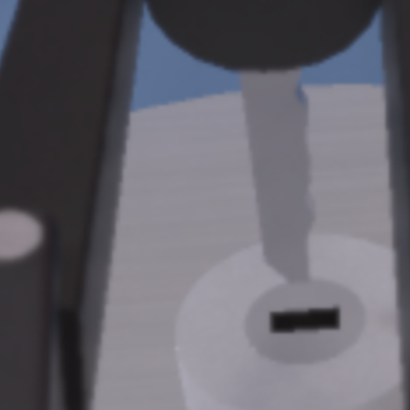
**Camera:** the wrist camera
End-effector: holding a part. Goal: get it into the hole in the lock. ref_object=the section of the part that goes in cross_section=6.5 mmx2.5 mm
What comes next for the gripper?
It's lined up and straight, so slide it straight in.

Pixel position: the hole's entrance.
(304,320)

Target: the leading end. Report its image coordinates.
(300,273)

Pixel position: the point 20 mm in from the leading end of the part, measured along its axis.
(280,114)

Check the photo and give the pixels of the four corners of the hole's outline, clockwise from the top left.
(270,312), (339,307), (340,329), (269,334)

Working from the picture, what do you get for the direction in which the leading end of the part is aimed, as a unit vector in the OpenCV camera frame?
[0.08, 0.82, 0.56]

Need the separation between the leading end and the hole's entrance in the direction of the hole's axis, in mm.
6.3

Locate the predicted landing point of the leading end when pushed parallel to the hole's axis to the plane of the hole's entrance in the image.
(306,320)

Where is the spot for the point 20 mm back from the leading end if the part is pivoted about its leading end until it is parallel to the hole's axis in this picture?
(279,114)
